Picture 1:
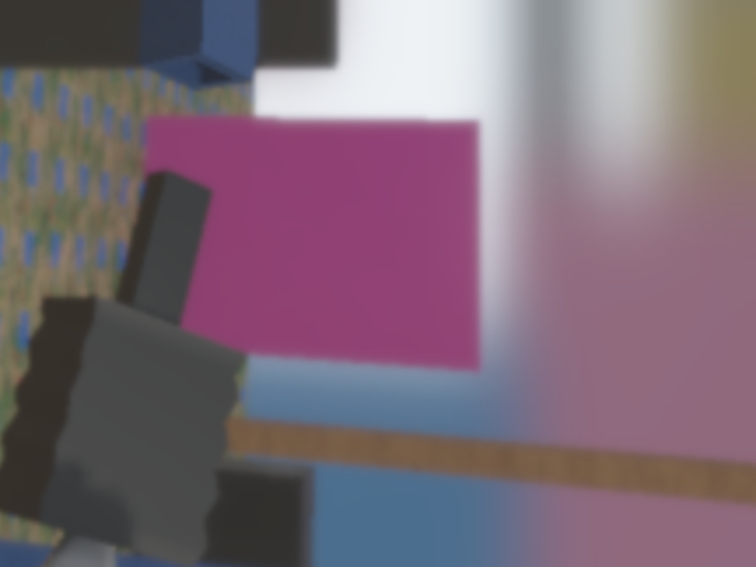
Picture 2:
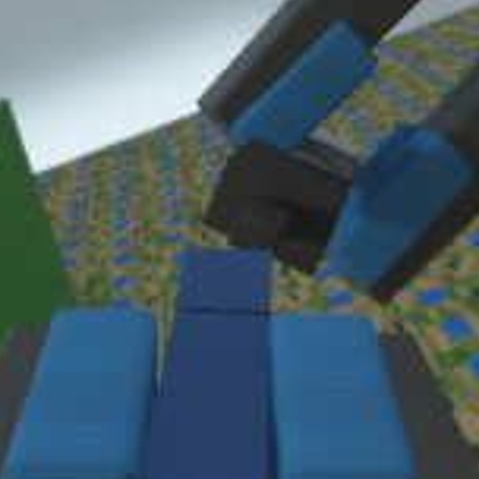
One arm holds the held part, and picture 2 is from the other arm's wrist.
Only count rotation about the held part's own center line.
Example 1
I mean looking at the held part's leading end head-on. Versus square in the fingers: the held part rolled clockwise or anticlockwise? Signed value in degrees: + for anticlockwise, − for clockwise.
29
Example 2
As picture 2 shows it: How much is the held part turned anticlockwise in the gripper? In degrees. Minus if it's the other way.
29
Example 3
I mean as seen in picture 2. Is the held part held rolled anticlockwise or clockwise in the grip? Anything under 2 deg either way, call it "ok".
anticlockwise
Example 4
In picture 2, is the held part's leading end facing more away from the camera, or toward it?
toward
